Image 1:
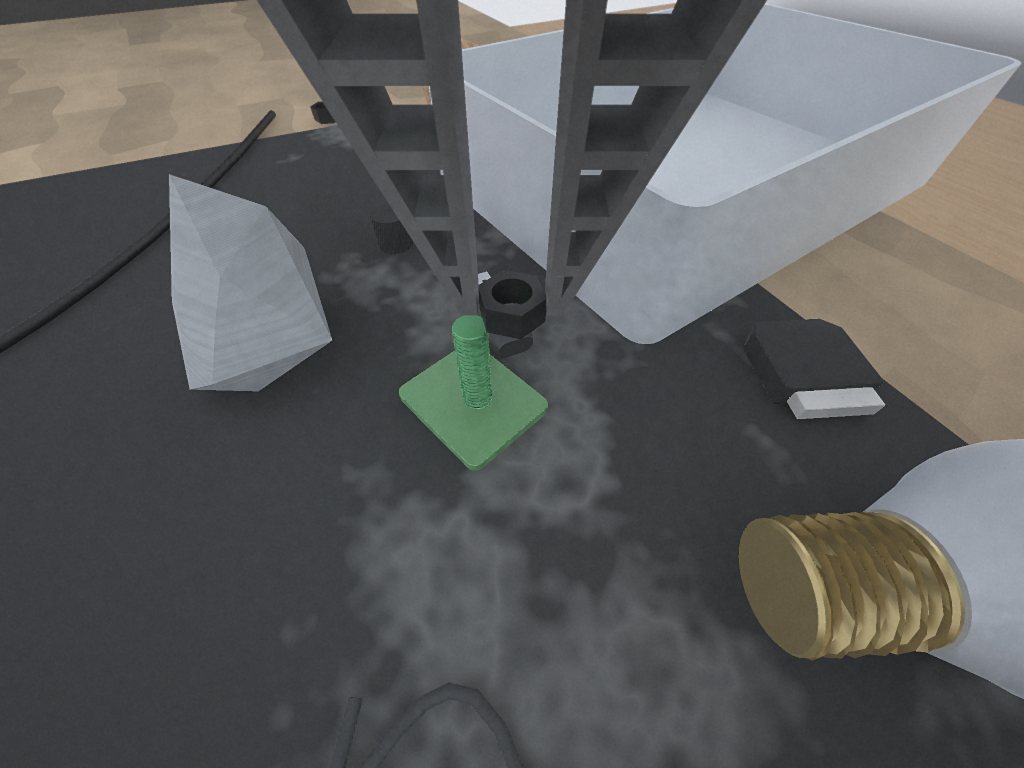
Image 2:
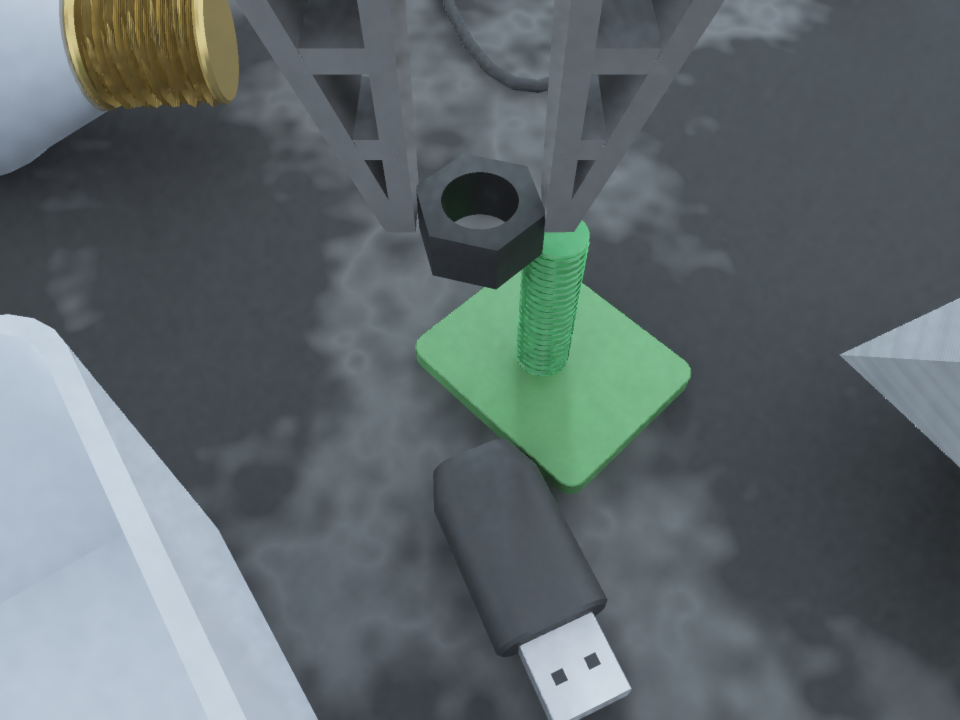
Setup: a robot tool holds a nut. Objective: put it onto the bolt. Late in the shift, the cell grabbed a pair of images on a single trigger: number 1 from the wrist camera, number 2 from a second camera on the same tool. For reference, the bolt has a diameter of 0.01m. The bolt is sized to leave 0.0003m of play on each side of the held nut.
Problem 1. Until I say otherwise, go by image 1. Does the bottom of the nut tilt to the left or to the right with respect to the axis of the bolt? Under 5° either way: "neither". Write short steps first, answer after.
Bottom at (512, 316)
10 mm back along its center line: (512, 287)
If it were straight, that would be at (512, 287)
The difference has a component of 0.0 px to the left
At about 3.95 px/mm, that's 0.0 / 3.95 = 0.0 mm
Its back end leans asin(0.0 / 10) = 0° that way
=> neither

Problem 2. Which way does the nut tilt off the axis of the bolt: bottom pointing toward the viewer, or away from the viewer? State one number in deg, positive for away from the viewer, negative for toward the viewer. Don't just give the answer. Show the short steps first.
Bottom at (512, 316)
10 mm back along its center line: (512, 287)
If it were straight, that would be at (512, 287)
The difference has a component of 0.0 px toward the viewer
At about 2.58 px/mm, that's 0.0 / 2.58 = 0.0 mm
Its back end leans asin(0.0 / 10) = 0° that way
=> 0

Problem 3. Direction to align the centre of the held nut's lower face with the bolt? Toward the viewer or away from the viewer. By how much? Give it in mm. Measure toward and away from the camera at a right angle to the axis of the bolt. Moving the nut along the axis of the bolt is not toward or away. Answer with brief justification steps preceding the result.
Image 1: bottom at (512, 316), bolt at (469, 326)
Image 2: bottom at (479, 241), bolt at (557, 232)
Let g be the gap along the axis, d the offset away from image 1's camera, and s the offset to the right in image 1
s ≈ 11.6 mm
In image 1 it looks 1.5 mm out along the axis: 0.72 g + 0.7 d - 0.05 s = 1.5
In image 2 it looks -2.5 mm out along the axis: 0.67 g - 0.73 d - 0.16 s = -2.5
Solving: g = 1.1 mm, d = 1.9 mm
=> 1.9 mm toward

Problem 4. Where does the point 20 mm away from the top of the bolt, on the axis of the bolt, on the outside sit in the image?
(462, 264)

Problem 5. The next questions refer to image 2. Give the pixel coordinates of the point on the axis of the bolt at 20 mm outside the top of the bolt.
(570, 125)

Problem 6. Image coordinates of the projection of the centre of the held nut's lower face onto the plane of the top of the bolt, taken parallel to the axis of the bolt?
(479, 246)

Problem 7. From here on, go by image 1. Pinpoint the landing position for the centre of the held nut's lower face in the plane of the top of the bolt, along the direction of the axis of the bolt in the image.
(512, 319)

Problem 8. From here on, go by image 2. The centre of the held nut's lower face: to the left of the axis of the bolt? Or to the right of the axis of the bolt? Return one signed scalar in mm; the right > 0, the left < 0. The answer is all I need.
-11.2

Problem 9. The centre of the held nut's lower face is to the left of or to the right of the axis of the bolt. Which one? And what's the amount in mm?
11.2 mm left
